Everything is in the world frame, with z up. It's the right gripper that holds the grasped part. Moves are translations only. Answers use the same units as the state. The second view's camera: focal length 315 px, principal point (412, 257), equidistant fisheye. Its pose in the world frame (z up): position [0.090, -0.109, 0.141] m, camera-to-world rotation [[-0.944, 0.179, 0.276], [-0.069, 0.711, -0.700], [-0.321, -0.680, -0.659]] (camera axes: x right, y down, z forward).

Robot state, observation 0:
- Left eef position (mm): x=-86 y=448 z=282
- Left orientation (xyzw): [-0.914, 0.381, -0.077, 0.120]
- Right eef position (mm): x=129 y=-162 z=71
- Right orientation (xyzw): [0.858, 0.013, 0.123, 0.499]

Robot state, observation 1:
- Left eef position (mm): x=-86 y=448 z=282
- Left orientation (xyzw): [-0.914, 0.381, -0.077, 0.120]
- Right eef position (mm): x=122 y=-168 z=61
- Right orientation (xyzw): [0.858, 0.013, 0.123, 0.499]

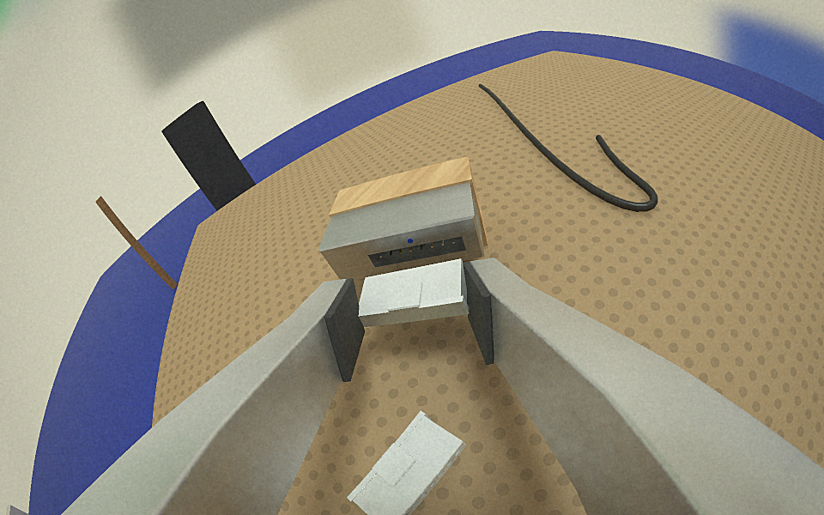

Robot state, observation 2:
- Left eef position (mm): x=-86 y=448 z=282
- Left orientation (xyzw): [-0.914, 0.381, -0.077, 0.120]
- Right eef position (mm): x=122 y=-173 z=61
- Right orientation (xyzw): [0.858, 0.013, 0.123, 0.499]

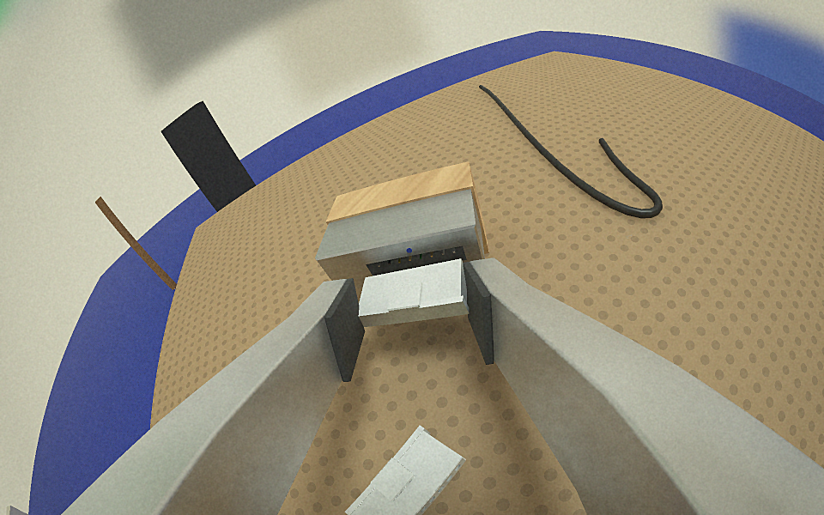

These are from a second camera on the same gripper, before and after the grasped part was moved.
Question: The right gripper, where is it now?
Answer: x=122 y=-173 z=61
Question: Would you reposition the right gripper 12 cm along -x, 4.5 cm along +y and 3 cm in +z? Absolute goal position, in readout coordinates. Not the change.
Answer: x=2 y=-128 z=91
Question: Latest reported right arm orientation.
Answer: [0.858, 0.013, 0.123, 0.499]
